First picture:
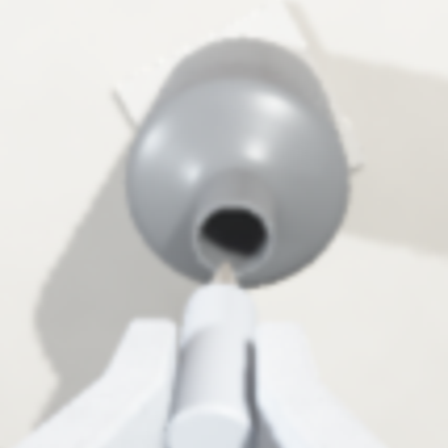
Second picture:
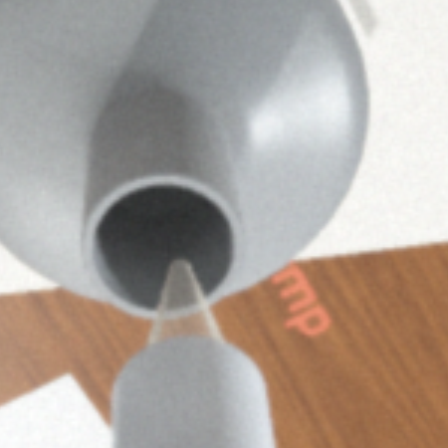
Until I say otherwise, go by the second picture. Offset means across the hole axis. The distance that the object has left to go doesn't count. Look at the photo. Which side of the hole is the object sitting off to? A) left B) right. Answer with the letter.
B
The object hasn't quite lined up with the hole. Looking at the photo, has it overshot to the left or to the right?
It has overshot to the right.
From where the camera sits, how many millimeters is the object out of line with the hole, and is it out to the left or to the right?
2.0 mm, to the right
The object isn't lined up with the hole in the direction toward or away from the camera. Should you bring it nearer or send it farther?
Farther
